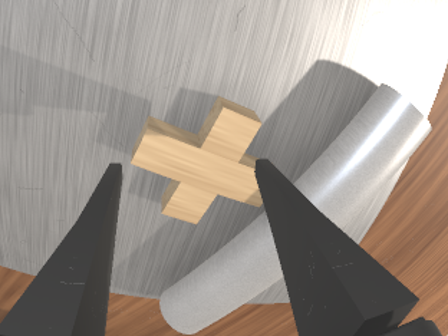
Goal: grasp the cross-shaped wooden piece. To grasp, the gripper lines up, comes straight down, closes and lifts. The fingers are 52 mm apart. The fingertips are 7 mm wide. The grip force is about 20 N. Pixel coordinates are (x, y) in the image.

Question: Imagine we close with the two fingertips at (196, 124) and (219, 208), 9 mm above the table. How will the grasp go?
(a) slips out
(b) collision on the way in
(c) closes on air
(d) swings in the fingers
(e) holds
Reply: e
